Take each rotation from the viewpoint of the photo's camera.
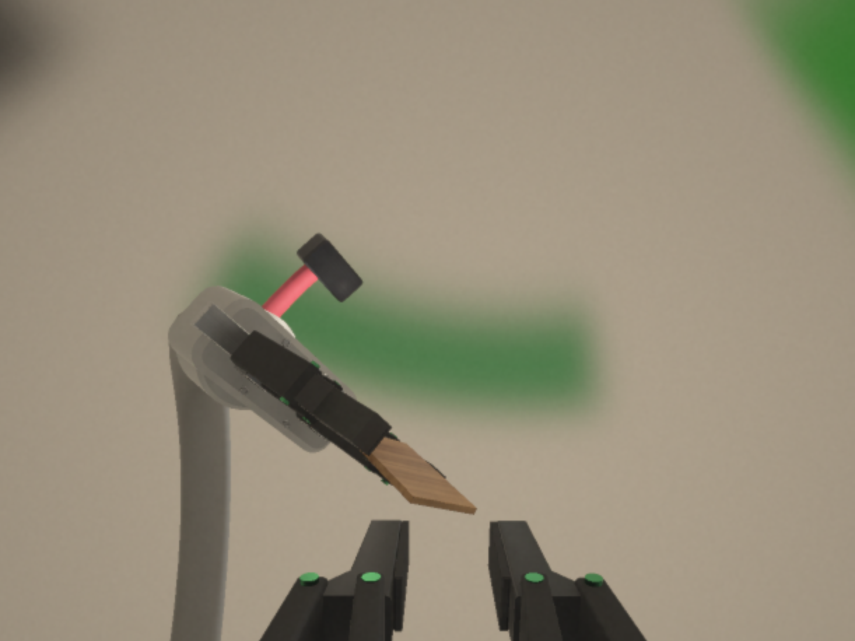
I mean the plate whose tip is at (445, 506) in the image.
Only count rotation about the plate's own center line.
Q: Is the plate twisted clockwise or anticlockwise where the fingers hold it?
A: anticlockwise
